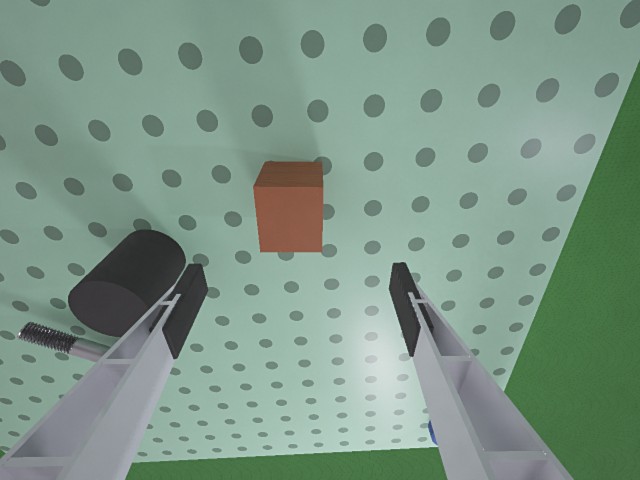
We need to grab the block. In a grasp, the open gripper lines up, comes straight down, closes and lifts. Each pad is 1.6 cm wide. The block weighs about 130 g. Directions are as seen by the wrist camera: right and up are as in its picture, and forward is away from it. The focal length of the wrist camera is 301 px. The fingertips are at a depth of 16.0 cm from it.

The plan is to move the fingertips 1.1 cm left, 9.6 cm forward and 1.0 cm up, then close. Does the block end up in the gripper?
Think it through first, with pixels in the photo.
Open fingertips: (235, 251) and (350, 250)
Their height above the table: 3.4 cm
Way in: clear.
Between the pads: nothing. They close 0.5 cm to the side of it.
Answer: No

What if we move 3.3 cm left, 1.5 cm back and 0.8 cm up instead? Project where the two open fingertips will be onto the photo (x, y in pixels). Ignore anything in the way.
(125, 263) and (329, 262)

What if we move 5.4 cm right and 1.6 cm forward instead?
(309, 273) and (477, 272)
